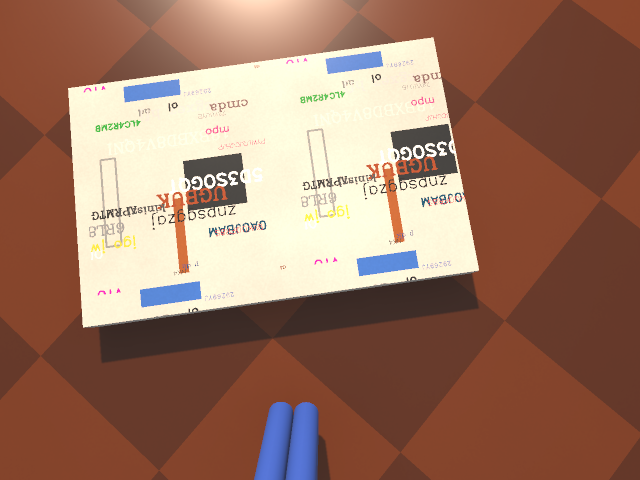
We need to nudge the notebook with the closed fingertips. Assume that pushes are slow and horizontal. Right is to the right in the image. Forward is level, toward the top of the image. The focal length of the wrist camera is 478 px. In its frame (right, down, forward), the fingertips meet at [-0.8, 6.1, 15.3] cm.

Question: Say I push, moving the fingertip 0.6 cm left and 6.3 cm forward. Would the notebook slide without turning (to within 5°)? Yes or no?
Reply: Yes

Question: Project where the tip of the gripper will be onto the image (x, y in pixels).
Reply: [278, 237]
